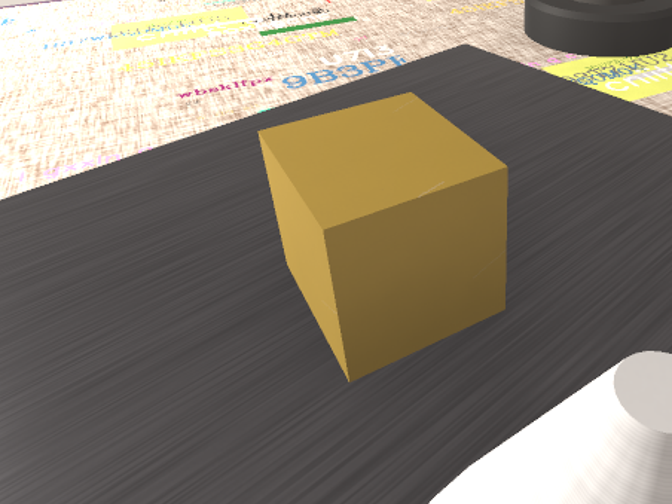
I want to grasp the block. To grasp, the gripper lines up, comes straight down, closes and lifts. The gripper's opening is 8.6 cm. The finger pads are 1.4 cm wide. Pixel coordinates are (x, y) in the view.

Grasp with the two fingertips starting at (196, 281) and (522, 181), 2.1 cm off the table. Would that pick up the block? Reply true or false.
true
